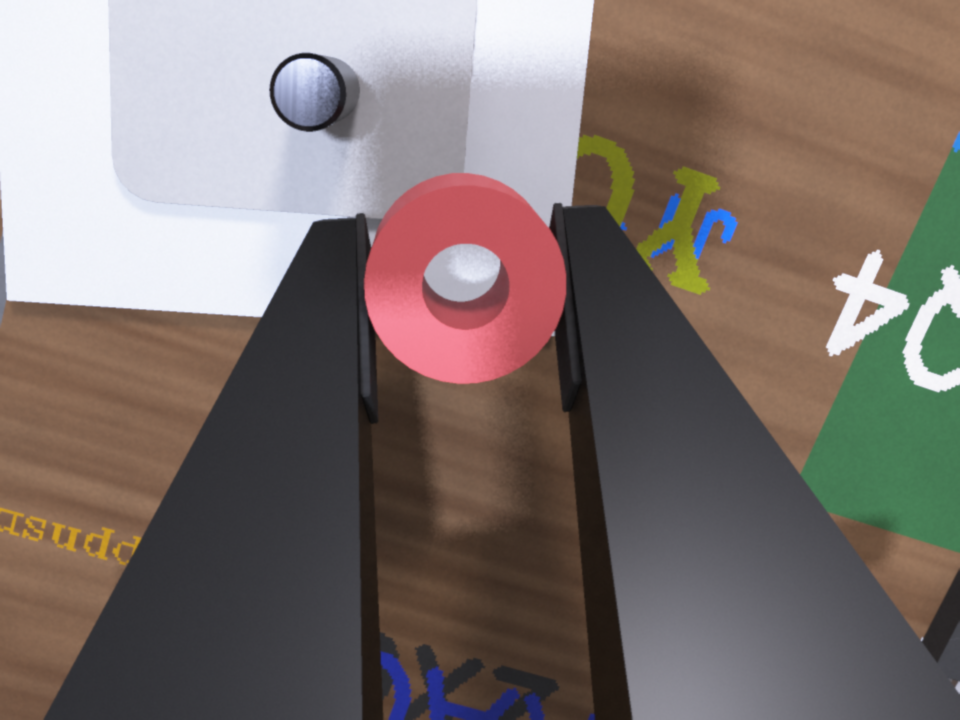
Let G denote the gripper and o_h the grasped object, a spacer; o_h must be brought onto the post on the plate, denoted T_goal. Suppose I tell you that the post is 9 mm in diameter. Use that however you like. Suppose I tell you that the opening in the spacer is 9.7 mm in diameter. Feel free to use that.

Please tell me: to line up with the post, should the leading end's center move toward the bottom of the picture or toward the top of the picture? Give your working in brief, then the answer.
Leading end at (461, 263), post at (307, 92)
Gap along the axis ≈ 0.2 mm
Pushed straight on, it lands at (461, 263)
Its miss has a component of 171.1 px toward the bottom of the picture
Scale that way ≈ 8.39 px/mm
Offset = 171.1 / 8.39 = 20.4 mm
Answer: up
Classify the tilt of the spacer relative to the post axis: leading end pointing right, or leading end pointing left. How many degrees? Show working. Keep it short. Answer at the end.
Leading end at (461, 263)
10 mm back along its center line: (464, 279)
If it were straight, that would be at (464, 279)
The difference has a component of 0.0 px left
At about 8.78 px/mm, that's 0.0 / 8.78 = 0.0 mm
Its rear end leans asin(0.0 / 10) = 0° that way
Answer: 0°
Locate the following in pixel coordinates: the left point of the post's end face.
(274, 92)
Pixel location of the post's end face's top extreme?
(305, 58)
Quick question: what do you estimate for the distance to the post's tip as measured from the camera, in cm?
11.9 cm
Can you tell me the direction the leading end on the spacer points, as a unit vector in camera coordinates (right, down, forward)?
[-0.05, -0.28, 0.96]
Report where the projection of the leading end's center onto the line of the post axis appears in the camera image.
(307, 92)
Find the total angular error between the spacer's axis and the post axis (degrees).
0
